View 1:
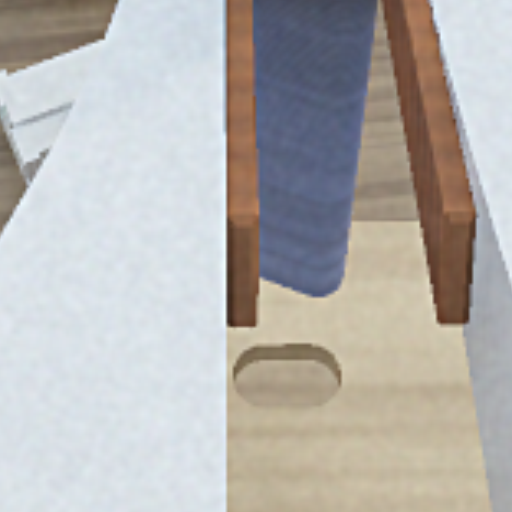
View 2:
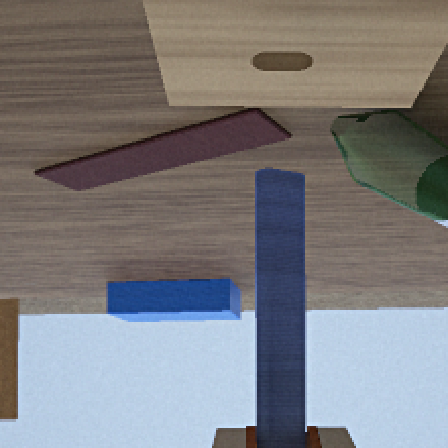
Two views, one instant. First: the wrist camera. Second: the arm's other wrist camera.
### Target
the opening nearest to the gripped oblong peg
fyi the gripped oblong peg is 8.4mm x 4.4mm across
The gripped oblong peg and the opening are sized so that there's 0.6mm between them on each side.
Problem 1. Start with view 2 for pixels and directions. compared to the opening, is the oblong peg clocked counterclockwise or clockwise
clockwise
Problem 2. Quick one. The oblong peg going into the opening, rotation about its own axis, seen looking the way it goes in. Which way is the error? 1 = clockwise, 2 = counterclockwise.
1
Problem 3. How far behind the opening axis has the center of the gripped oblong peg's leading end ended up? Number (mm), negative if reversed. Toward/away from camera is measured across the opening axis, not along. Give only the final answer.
2.6
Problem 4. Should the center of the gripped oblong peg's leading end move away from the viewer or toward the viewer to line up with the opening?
Toward
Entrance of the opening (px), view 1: (286, 375)
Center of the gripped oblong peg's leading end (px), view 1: (294, 262)
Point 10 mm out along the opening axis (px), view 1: (290, 328)
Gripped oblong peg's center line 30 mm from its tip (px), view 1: (307, 64)
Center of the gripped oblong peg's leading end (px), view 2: (280, 175)
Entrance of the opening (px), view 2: (282, 61)
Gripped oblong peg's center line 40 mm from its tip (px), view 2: (281, 428)
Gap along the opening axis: 16.7 mm
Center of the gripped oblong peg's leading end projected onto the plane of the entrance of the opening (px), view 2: (279, 71)
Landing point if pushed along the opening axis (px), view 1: (288, 346)
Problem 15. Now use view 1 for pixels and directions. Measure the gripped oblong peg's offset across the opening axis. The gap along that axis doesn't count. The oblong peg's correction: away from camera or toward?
Toward the camera.
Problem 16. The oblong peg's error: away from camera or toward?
Away from the camera.
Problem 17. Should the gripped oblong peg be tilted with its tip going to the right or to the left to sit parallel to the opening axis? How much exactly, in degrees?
0°
